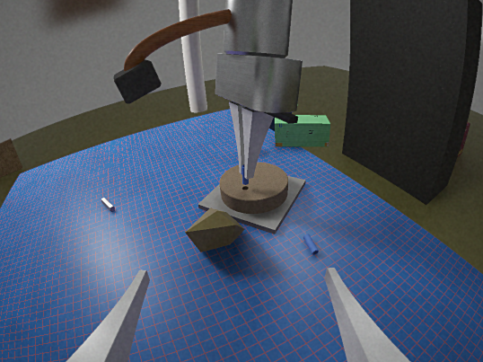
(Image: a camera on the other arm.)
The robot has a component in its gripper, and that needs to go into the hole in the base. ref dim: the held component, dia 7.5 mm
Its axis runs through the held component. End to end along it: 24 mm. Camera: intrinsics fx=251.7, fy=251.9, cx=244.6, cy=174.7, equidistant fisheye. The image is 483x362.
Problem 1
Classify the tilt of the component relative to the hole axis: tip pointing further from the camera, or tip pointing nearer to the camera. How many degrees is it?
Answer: Can't tell exactly from this view: somewhere between 25° nearer and 21° further. A closer look or another angle would help.

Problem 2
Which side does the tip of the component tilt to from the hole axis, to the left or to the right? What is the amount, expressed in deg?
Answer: Unclear from this view: somewhere between 29° left and 11° right. I'd look again from closer, or from another side.

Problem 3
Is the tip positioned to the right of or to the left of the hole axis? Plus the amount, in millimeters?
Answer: 0.8 mm right
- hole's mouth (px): (245, 188)
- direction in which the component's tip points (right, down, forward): [0.02, 0.79, 0.62]
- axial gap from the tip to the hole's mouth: 8.2 mm
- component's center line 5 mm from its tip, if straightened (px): (245, 179)
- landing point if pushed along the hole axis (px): (246, 188)
